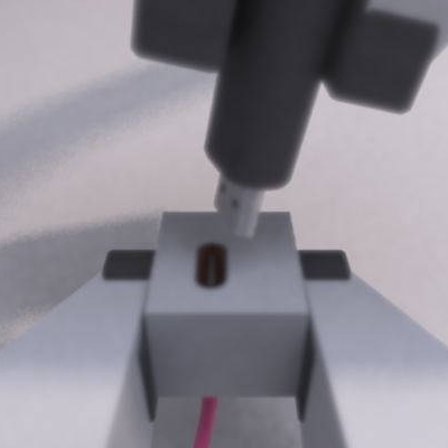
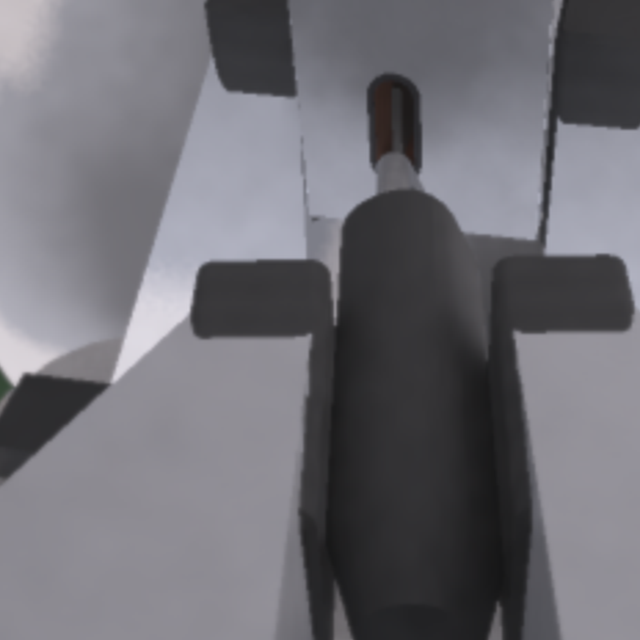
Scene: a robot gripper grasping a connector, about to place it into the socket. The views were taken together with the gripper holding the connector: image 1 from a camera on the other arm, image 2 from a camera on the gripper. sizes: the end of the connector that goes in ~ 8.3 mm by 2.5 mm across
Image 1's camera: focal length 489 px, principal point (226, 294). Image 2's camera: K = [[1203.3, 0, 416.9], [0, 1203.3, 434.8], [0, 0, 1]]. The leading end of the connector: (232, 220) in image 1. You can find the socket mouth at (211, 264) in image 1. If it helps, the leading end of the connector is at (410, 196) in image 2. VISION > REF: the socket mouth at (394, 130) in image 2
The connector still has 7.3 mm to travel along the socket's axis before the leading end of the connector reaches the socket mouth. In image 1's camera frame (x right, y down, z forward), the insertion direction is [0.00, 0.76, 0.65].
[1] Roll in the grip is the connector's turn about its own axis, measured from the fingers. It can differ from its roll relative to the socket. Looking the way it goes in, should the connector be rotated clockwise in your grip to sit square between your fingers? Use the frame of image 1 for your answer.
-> Yes
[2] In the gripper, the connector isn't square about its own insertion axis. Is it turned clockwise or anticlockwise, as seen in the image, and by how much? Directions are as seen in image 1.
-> anticlockwise, 23°
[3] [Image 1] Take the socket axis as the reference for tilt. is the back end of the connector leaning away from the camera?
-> yes
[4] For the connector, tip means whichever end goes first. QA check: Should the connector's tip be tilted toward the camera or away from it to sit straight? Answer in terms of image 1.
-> The tip should be tilted 2° away from the camera.
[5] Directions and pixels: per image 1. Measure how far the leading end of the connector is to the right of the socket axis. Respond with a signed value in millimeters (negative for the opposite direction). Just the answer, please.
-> 3
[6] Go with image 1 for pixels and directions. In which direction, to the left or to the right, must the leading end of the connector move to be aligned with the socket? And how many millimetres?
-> 3 mm left
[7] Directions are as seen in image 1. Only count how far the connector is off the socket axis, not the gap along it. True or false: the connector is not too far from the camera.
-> True
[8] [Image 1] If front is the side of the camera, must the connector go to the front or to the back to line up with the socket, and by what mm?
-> To the back, 1 mm.
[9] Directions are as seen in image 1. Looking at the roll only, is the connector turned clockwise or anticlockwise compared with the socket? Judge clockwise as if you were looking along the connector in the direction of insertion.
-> anticlockwise
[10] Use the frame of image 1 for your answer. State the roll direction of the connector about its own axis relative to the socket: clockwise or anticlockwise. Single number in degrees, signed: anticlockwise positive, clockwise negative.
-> 23
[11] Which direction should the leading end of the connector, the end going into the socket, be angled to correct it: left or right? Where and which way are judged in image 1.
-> right
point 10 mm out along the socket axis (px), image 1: (209, 197)
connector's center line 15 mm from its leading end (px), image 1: (263, 94)
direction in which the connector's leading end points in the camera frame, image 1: [-0.20, 0.76, 0.61]
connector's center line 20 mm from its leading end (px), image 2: (413, 378)
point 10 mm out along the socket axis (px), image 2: (367, 207)
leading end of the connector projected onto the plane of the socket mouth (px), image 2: (428, 141)
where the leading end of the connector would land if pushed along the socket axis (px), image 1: (231, 267)
